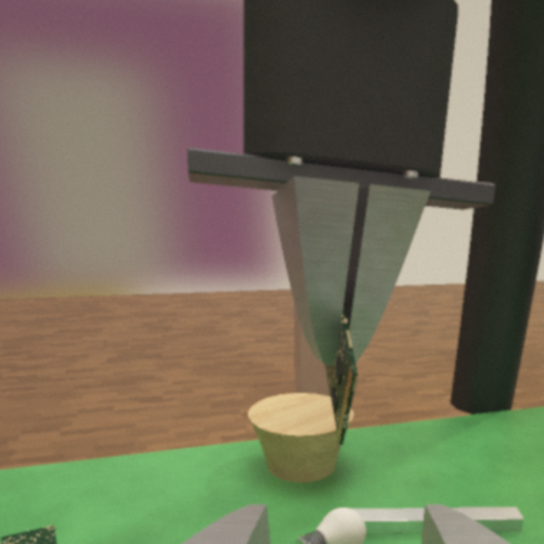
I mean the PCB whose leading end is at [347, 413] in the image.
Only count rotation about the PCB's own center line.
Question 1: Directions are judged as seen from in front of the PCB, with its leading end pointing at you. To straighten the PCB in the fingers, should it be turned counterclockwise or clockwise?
Clockwise

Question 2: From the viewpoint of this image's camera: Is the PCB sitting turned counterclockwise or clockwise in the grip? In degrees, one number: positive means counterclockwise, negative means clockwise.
+5
